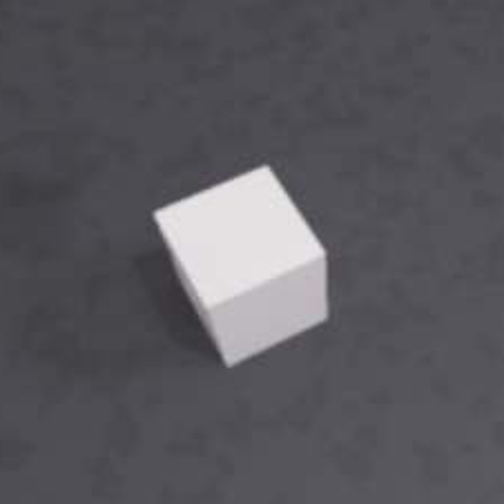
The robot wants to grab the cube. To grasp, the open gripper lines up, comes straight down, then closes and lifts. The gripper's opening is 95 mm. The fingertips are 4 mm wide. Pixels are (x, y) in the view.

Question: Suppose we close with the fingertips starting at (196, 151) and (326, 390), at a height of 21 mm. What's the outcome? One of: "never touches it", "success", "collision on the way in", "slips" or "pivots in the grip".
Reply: success
